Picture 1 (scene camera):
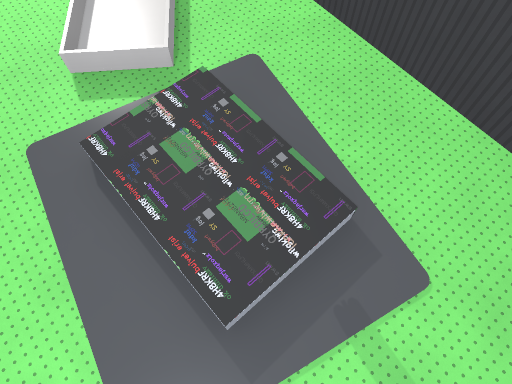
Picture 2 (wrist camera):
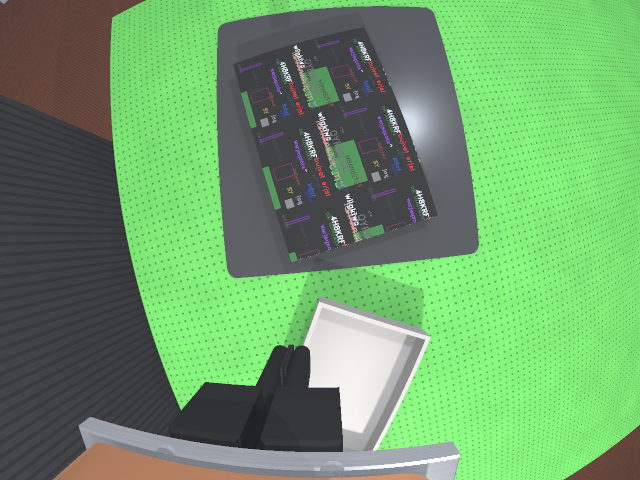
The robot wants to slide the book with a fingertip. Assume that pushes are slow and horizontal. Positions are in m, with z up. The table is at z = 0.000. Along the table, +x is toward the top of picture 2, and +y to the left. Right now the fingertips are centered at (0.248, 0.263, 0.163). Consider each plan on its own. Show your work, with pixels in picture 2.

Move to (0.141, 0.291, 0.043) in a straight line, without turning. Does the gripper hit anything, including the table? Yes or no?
Path of the gripper's tip: (291, 360) to (277, 415)
Height above the table: 0.163 m to 0.043 m
Nothing is in the way.
Answer: No

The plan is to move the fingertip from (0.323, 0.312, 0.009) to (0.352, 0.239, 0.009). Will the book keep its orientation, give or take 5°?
Center of mass: (330, 134)
Path: (256, 214) to (336, 182)
Looking along the push, its line passes 0.044 m right of the center of mass.
Pushing on the right turns it counterclockwise.
Answer: No

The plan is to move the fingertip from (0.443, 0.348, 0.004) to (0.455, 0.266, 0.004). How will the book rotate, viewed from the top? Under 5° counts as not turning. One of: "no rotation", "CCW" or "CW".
Center of mass: (330, 134)
Path: (227, 98) to (307, 83)
Looking along the push, its line passes 0.060 m left of the center of mass.
Pushing on the left turns it clockwise.
Answer: CW

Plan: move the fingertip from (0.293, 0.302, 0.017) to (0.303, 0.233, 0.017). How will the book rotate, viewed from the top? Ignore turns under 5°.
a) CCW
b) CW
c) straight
Center of mass: (330, 134)
Path: (265, 247) to (344, 235)
Looking along the push, its line passes 0.095 m right of the center of mass.
Pushing on the right turns it counterclockwise.
Answer: a
